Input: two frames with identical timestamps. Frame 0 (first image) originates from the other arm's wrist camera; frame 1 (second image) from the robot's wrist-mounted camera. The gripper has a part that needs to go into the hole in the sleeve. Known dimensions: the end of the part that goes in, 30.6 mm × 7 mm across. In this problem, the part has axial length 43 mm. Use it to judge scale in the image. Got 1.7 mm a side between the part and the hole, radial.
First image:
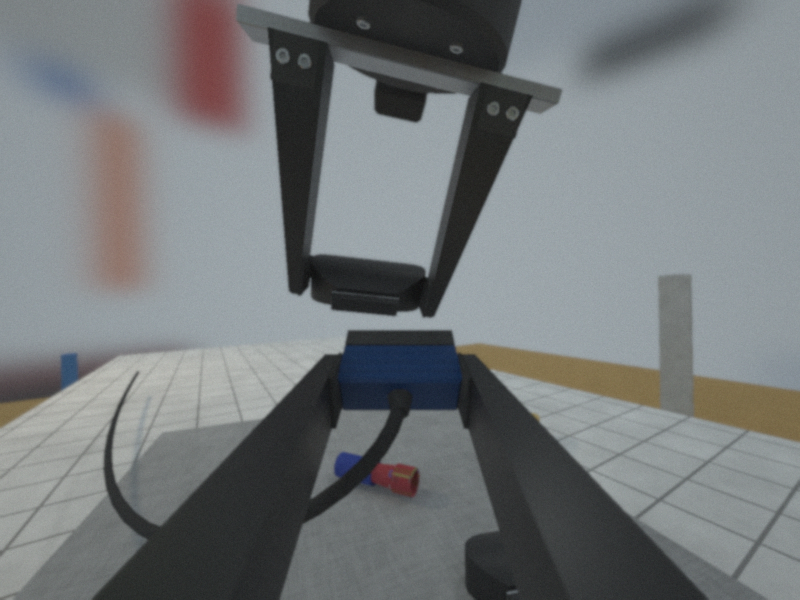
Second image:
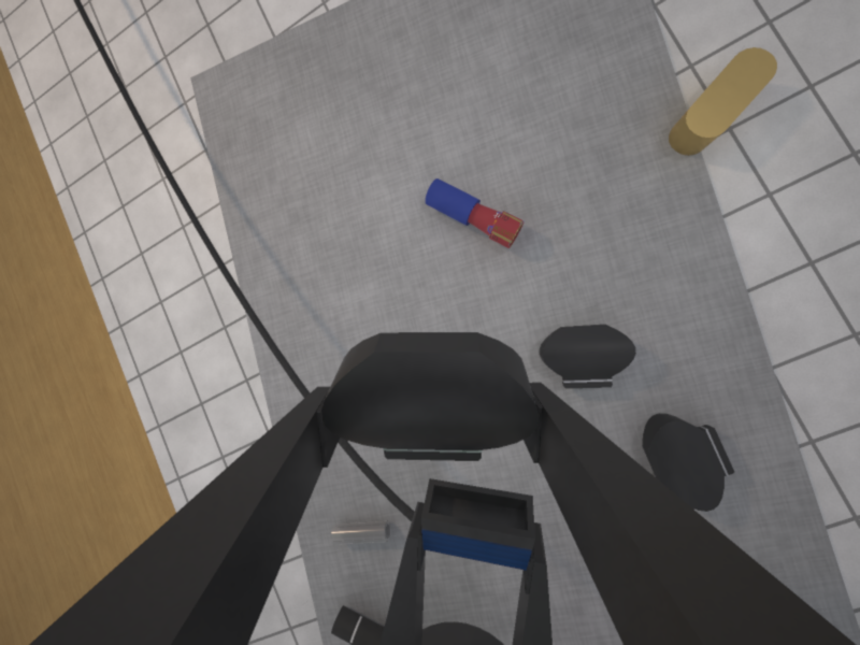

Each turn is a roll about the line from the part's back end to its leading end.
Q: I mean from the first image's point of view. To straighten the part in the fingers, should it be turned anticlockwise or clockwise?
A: Clockwise
